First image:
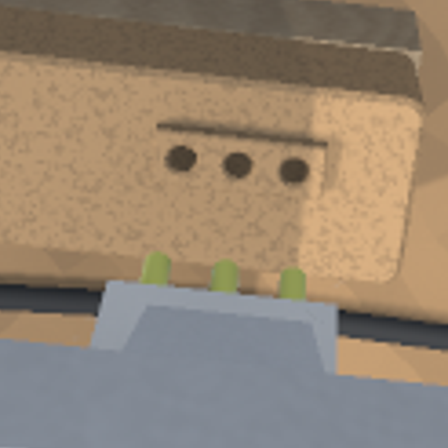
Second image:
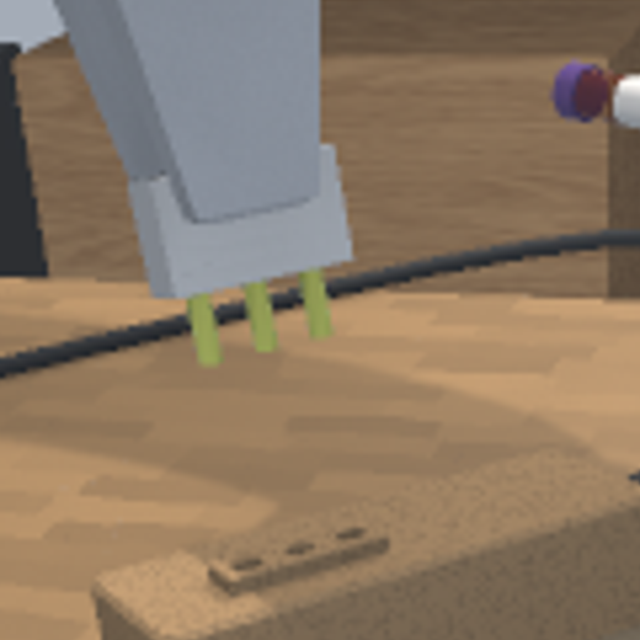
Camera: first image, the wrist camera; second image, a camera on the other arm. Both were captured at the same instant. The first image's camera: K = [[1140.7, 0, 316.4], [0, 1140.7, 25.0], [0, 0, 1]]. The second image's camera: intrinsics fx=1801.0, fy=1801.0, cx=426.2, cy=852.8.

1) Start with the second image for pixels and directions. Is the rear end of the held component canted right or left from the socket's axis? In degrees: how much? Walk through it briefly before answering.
Leading end at [267, 350]
10 mm back along its center line: [251, 271]
If it were straight, that would be at [256, 272]
The difference has a component of 4.2 px left
At about 7.78 px/mm, that's 4.2 / 7.78 = 0.5 mm
Its rear end leans asin(0.5 / 10) = 3° that way, so its leading end points right
Final answer: 3° left
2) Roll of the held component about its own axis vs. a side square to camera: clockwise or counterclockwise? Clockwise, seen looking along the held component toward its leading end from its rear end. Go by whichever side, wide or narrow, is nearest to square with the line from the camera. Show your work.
Across its leading end, its midline runs from [201, 366] to [331, 334]
Square to the camera, that would run from [196, 363] to [338, 336]
So it's rolled about 22° counterclockwise
Final answer: counterclockwise
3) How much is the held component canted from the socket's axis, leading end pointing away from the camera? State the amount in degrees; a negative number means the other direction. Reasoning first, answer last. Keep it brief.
If it were straight, the held component would be seen about 76° from end-on
It's seen about 83° from end-on
Its rear end leans 83 - 76 = 7° away from the camera, so its leading end points toward the camera
Final answer: -7
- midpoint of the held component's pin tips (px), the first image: [225, 270]
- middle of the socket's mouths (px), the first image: [238, 166]
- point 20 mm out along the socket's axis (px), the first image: [228, 238]
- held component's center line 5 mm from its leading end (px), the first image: [222, 298]
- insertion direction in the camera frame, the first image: [0.00, -0.33, 0.94]
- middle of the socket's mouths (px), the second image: [297, 548]
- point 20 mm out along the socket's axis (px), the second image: [277, 406]
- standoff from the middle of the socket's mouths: 27.6 mm
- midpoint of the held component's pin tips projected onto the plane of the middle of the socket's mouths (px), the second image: [296, 549]
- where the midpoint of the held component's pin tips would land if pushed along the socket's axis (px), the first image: [240, 166]
